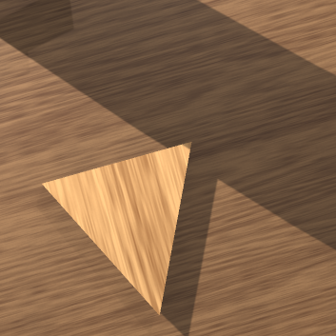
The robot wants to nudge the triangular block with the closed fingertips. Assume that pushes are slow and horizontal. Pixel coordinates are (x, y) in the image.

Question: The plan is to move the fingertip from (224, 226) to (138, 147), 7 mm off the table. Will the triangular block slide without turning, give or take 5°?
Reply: No.
